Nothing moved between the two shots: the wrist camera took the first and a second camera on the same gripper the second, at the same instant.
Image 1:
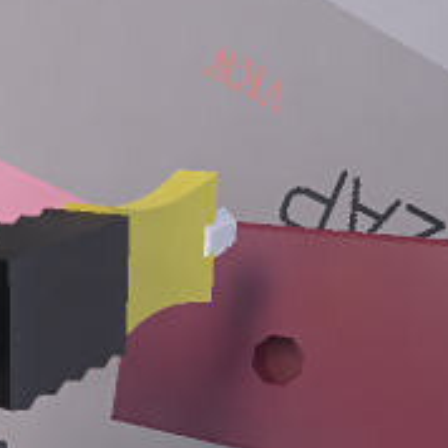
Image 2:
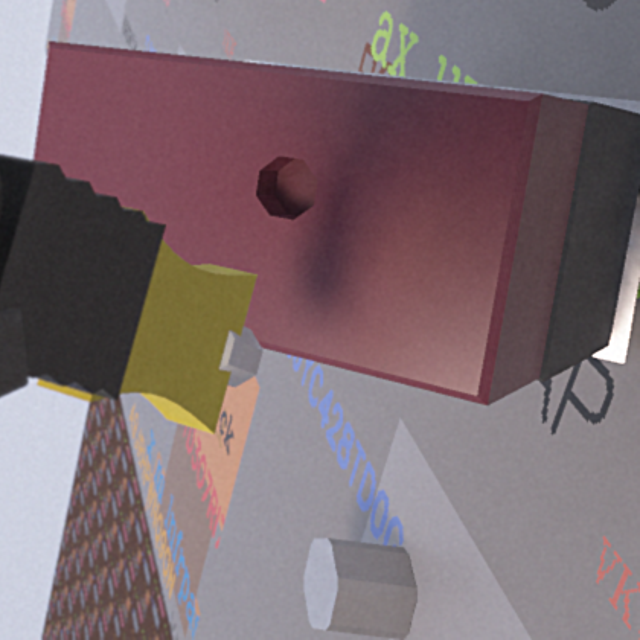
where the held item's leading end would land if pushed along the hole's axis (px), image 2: (302, 338)
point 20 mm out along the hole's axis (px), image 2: (223, 188)
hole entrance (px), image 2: (286, 187)
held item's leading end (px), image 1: (213, 229)
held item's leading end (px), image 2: (232, 355)
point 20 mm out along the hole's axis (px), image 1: (234, 362)

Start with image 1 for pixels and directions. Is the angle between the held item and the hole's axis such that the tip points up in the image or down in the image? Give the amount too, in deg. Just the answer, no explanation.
up, 15°

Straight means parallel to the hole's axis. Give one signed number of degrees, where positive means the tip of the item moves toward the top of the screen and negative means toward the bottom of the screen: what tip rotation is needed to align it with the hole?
-15
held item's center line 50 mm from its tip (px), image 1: (31, 303)

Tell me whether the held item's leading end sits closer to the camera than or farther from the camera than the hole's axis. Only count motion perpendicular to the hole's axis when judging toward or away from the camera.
farther

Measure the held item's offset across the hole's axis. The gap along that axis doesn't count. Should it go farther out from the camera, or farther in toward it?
Farther in toward the camera, 4.8 mm.

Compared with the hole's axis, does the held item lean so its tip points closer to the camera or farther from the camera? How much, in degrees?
closer, 1°

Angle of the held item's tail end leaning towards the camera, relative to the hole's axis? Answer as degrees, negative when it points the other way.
-1
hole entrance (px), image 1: (277, 360)
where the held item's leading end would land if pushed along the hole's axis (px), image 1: (263, 241)
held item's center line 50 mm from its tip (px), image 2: (28, 274)
